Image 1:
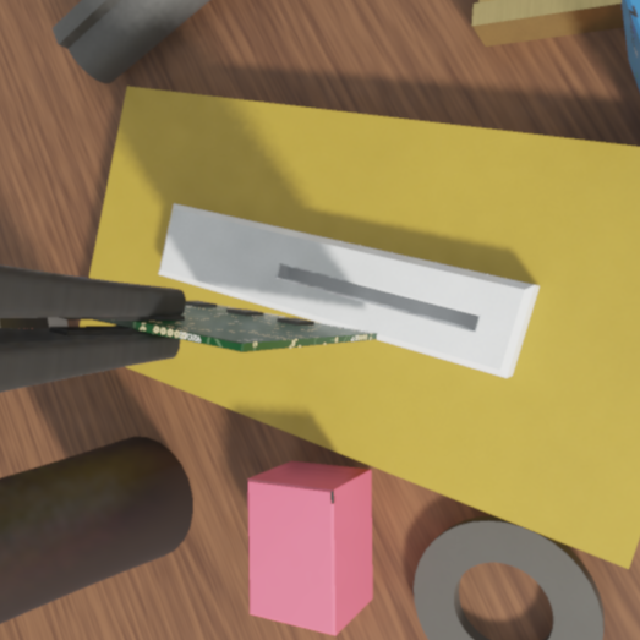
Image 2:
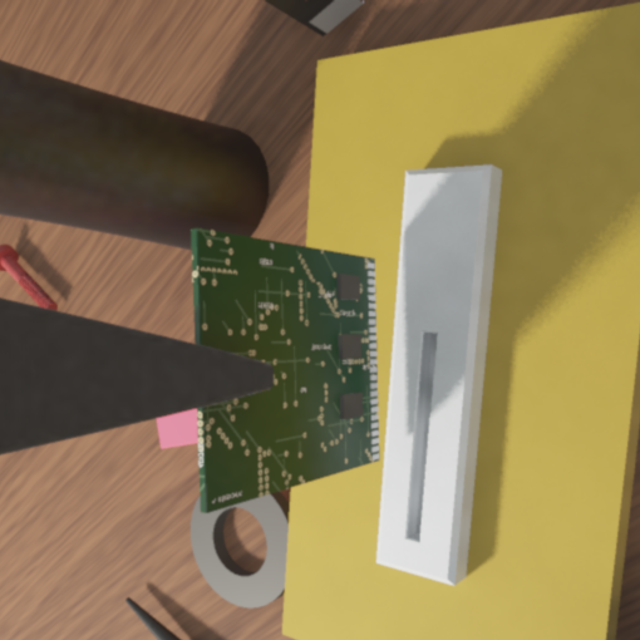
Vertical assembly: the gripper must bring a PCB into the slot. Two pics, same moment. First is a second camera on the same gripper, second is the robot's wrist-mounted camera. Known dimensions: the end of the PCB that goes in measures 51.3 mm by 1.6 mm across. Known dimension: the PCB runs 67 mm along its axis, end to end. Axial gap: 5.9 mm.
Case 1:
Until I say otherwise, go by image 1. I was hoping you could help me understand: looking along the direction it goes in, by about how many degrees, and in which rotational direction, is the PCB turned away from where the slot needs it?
6° counterclockwise
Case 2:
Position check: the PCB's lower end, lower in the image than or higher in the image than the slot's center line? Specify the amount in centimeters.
lower, 0.66 cm
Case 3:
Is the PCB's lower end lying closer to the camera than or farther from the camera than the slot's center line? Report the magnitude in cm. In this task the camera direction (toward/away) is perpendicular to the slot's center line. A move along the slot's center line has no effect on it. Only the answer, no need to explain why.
farther, 2.11 cm
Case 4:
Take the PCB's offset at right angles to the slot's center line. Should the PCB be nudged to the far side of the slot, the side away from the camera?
No
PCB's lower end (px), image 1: (283, 319)
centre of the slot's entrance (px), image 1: (369, 294)
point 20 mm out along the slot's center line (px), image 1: (339, 293)
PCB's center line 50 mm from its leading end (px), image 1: (174, 321)
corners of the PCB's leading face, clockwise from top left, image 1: (204, 302), (375, 332), (374, 338), (204, 307)
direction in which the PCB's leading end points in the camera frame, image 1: [0.56, -0.01, 0.83]
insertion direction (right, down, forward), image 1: [0.56, -0.01, 0.83]
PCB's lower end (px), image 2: (374, 360)
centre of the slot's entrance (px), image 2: (421, 437)
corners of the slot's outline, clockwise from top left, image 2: (422, 332), (436, 333), (419, 541), (406, 537)
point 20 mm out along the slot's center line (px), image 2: (384, 447)
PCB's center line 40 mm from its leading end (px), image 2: (284, 366)
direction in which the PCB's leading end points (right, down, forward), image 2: [0.60, -0.05, 0.80]
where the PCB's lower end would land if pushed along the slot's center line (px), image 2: (385, 359)
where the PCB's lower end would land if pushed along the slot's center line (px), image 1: (293, 319)
